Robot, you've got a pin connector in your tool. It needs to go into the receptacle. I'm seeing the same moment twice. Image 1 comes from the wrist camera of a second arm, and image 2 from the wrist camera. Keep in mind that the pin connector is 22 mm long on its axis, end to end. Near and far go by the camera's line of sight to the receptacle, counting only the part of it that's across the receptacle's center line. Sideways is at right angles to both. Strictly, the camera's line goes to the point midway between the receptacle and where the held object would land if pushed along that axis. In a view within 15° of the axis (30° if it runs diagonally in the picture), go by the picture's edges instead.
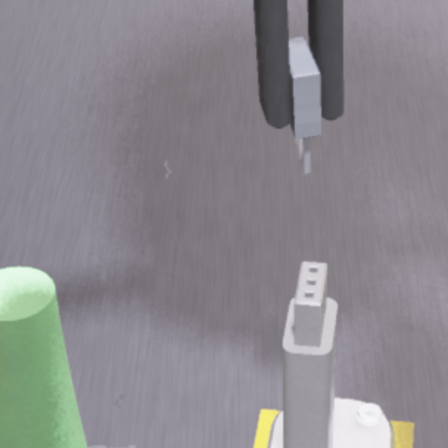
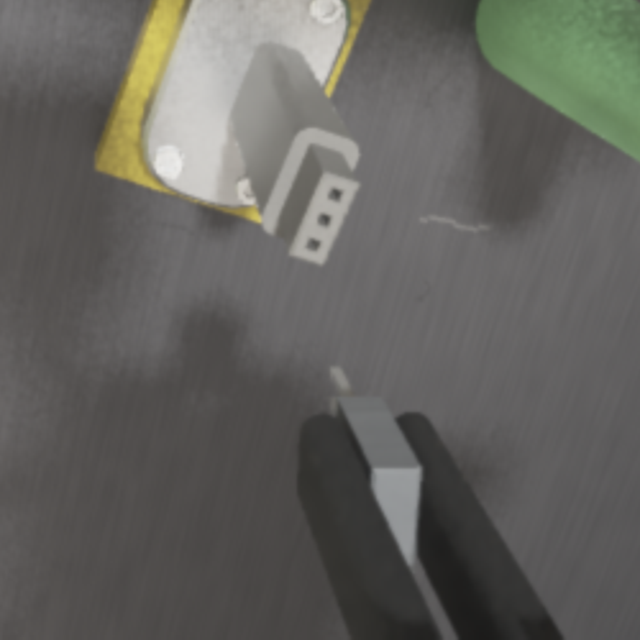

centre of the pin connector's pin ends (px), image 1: [302, 159]
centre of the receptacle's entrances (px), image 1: [311, 281]
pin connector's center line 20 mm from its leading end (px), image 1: [299, 63]
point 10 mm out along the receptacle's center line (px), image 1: [312, 235]
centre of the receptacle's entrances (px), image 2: [324, 220]
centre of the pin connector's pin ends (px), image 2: [333, 400]
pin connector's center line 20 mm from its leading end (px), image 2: [389, 516]
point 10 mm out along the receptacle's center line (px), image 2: [341, 260]
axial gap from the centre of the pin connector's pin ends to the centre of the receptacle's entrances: 16.3 mm
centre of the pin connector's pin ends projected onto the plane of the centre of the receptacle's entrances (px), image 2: [307, 322]
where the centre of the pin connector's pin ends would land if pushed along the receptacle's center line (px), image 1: [301, 234]

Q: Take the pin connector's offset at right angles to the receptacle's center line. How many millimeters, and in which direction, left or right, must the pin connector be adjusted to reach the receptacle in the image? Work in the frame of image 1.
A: 1.8 mm, right

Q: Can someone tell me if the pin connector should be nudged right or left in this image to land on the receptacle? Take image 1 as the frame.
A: It should be nudged right.

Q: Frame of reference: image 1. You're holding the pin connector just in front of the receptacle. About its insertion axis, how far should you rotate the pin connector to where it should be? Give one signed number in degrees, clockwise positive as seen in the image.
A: +19°

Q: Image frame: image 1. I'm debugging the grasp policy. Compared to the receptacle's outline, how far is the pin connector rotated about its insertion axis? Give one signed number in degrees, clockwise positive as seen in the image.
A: -19°

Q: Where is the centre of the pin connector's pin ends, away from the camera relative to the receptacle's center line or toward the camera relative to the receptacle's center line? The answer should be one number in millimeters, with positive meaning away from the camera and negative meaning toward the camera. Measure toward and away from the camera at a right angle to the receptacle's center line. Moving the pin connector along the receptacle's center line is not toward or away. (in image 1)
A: +13.7

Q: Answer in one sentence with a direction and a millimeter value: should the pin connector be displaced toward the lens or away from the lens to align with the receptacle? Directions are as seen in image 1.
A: It should be displaced 13.7 mm toward the lens.

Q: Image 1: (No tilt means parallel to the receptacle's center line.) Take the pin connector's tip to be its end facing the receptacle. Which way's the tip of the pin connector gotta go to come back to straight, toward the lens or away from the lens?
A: Toward

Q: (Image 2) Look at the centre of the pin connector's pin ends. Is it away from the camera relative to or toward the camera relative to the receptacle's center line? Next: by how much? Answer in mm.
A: away, 12.2 mm
